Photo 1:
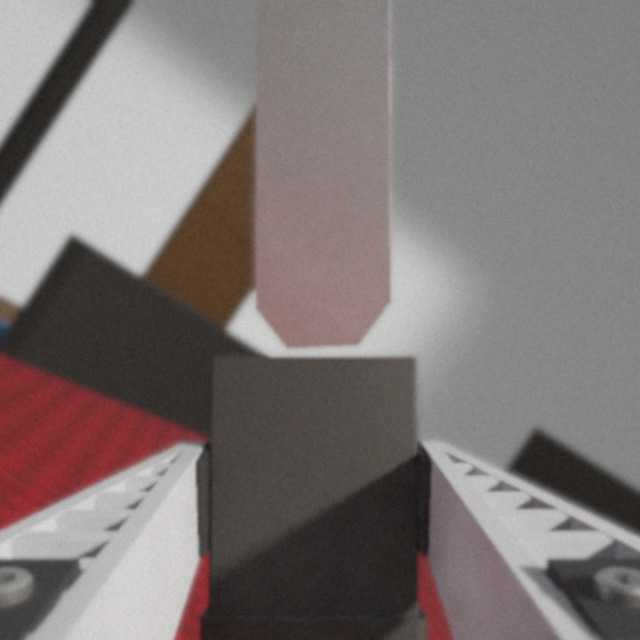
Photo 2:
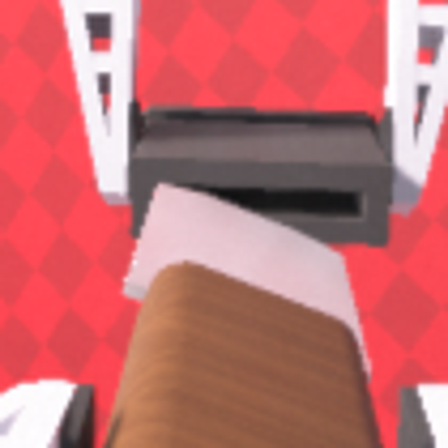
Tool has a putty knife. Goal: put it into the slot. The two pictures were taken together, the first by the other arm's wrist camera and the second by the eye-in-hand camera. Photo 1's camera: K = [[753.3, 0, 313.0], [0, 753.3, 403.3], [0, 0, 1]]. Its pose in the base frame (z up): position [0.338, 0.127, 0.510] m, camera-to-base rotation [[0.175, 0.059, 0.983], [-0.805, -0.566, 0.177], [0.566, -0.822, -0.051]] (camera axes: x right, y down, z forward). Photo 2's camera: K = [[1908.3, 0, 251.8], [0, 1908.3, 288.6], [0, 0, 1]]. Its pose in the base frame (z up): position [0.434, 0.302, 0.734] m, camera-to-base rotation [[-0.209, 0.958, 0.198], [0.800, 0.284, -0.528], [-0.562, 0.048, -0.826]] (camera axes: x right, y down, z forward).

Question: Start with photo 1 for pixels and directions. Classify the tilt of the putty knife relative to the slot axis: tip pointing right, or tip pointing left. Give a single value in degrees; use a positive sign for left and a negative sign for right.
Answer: 0.0
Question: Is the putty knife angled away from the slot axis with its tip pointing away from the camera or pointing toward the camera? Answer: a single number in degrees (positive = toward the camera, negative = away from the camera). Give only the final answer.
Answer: 0.0
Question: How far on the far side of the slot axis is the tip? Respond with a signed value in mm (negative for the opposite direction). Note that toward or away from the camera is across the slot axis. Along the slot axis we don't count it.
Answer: +1
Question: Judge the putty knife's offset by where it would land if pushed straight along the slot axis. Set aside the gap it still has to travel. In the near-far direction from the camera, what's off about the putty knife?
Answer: It's too far from the camera.
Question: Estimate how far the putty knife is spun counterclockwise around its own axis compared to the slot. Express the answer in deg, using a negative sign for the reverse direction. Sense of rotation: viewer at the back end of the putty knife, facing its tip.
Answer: -19.8
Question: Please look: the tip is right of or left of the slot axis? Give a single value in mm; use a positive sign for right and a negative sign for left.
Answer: +2
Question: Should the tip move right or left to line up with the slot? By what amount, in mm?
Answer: left, 2 mm
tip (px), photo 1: x=322, y=347
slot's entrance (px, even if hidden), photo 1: x=313, y=360
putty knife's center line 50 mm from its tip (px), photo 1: x=321, y=88
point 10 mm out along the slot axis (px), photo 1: x=313, y=307
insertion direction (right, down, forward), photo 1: [0.00, 1.00, -0.06]
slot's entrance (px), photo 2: x=260, y=202
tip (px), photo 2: x=248, y=215
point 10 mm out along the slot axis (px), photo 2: x=260, y=213
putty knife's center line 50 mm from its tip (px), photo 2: x=248, y=286
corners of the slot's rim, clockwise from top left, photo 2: x=158, y=185, x=363, y=192, x=362, y=218, x=157, y=211
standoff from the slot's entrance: 3 mm
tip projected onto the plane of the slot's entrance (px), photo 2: x=248, y=211
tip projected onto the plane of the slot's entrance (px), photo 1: x=322, y=361
